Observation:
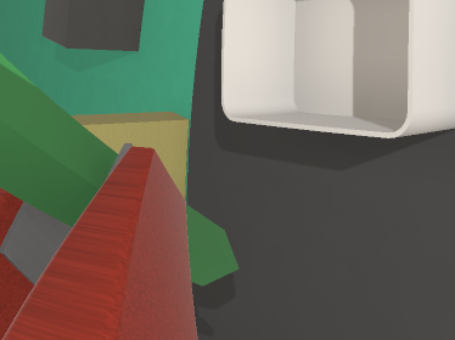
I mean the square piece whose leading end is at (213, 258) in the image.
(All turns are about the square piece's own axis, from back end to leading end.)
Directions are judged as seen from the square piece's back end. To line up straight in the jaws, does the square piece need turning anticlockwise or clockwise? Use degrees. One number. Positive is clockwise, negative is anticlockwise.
+30
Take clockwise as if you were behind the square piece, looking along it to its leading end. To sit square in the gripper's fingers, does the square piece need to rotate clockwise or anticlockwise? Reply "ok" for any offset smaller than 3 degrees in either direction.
clockwise
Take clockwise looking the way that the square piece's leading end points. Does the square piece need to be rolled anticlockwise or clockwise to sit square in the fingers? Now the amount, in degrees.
30 degrees clockwise
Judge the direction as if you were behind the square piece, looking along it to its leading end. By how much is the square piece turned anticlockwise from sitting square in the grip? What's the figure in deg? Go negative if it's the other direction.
+30
